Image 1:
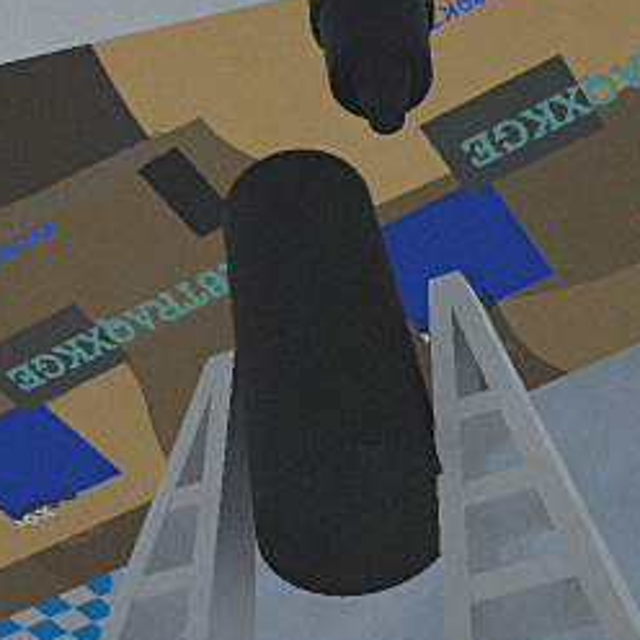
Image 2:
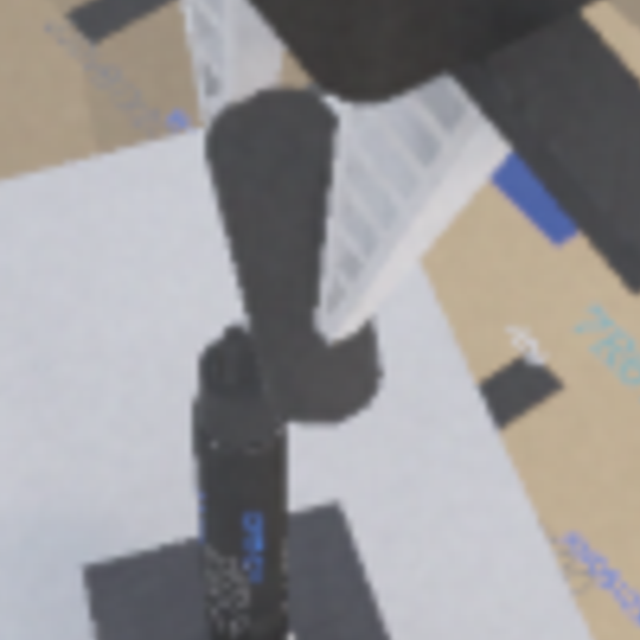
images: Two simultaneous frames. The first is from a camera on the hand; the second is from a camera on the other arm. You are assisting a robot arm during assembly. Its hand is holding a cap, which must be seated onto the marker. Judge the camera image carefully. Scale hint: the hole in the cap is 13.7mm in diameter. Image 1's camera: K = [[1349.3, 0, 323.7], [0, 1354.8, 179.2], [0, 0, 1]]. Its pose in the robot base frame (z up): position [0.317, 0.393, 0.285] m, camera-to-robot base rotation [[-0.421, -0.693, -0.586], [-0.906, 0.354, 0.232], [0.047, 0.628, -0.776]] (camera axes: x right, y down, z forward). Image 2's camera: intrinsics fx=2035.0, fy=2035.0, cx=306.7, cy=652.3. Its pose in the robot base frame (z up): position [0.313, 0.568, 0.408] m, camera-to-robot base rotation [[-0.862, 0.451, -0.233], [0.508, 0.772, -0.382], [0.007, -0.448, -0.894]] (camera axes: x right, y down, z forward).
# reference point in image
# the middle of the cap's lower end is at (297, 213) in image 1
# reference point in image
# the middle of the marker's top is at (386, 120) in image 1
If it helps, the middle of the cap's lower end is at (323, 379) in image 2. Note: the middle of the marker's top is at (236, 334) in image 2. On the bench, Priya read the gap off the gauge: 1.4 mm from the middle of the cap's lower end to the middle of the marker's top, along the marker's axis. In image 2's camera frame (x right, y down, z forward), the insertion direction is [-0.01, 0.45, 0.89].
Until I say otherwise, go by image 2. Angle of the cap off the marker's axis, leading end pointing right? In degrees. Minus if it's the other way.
8

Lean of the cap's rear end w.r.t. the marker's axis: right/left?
left

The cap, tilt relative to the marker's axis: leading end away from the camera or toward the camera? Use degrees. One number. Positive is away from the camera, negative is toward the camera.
-4

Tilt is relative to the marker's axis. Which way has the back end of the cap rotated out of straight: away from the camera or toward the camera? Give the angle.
Away from the camera, 4°

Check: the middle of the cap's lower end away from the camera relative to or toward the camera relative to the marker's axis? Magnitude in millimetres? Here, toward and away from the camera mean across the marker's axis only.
toward, 9 mm

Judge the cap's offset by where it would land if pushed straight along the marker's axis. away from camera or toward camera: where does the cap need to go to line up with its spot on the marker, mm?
away from camera, 9 mm
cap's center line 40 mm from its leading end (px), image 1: (346, 464)
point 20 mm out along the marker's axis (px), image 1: (404, 246)
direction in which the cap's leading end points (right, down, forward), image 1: [-0.12, -0.51, 0.85]
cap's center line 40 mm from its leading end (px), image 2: (280, 178)
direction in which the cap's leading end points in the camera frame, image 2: [0.14, 0.50, 0.86]
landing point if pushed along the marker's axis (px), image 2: (323, 385)
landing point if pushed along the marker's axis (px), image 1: (297, 205)
